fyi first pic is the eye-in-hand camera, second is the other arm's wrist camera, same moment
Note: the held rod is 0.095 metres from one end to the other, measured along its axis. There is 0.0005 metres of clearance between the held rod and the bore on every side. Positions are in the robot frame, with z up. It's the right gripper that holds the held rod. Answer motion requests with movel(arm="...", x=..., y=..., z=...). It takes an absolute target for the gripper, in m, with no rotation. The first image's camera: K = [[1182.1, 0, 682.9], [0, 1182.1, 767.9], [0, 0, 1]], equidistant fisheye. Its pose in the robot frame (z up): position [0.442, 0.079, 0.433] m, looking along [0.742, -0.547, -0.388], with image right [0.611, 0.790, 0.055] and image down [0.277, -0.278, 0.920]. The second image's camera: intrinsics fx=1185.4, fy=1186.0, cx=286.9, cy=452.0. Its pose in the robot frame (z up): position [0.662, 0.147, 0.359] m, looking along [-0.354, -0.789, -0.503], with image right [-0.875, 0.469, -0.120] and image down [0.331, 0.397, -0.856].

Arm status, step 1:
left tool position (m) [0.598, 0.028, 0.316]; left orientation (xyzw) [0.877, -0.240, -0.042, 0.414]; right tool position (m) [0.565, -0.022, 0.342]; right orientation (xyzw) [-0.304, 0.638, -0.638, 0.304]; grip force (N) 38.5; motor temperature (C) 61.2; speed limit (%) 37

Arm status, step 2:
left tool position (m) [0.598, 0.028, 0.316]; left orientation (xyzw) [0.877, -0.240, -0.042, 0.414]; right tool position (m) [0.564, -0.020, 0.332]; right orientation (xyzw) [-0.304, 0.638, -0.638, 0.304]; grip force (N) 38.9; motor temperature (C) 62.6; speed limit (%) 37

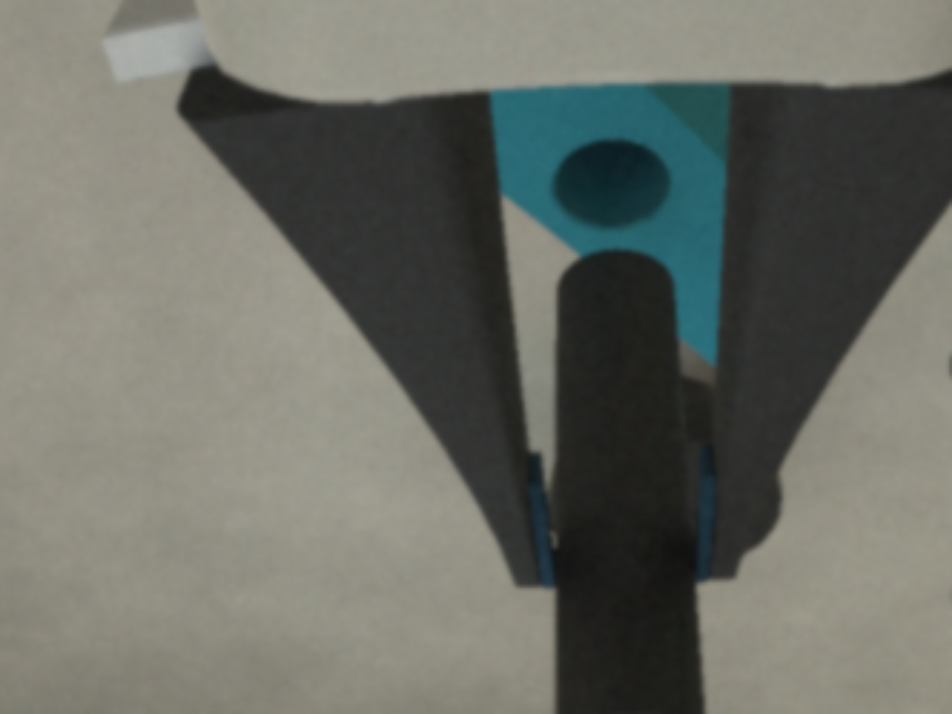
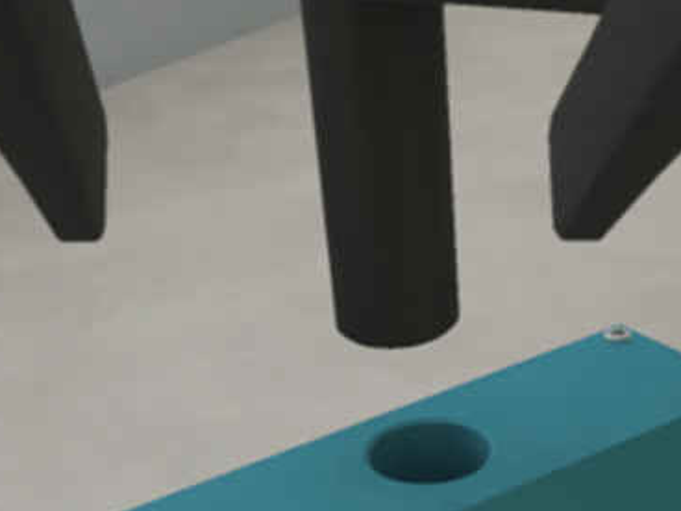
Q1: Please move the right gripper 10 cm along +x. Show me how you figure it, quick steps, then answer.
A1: Now at [0.564, -0.020, 0.332]
Move by [0.100, 0.000, 0.000]
x: 0.564 + 0.100 = 0.664
y: -0.020 + 0.000 = -0.020
z: 0.332 + 0.000 = 0.332
Answer: movel(arm="right", x=0.664, y=-0.020, z=0.332)
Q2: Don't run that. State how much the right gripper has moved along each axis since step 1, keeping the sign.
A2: [-0.001, 0.002, -0.010]
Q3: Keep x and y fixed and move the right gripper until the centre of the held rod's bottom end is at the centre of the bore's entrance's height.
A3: movel(arm="right", x=0.564, y=-0.020, z=0.306)
